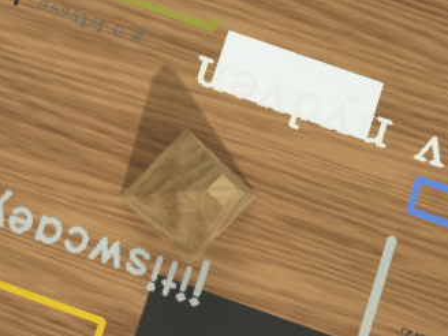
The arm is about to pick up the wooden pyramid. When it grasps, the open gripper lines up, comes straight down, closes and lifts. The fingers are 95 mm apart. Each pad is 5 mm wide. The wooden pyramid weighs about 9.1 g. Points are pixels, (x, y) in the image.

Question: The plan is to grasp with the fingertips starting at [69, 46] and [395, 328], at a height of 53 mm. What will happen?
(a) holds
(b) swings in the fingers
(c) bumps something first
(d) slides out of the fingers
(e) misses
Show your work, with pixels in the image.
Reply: Way in: clear.
Between the pads: nothing. They close 10 mm short of it.
Answer: e
